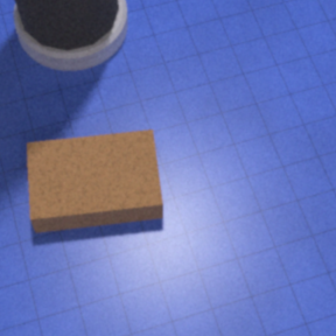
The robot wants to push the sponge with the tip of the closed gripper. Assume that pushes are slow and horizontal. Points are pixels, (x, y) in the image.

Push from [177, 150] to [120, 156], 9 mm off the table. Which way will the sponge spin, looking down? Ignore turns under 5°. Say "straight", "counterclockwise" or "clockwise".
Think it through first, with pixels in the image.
In the image, it goes mostly left.
The center of mass is at [94, 180].
The push's line passes above the center of mass.
Pushing left, above the center of mass, turns it counterclockwise.
Answer: counterclockwise
